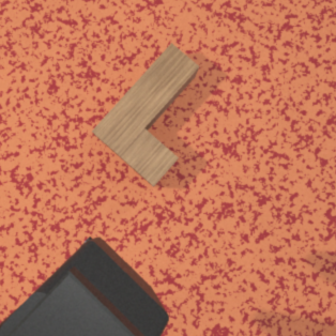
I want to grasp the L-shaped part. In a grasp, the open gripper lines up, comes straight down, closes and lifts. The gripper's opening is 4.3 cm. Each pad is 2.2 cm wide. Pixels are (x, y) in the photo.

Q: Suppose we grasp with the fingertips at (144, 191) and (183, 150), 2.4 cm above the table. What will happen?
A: It's held firmly, and lifts cleanly.
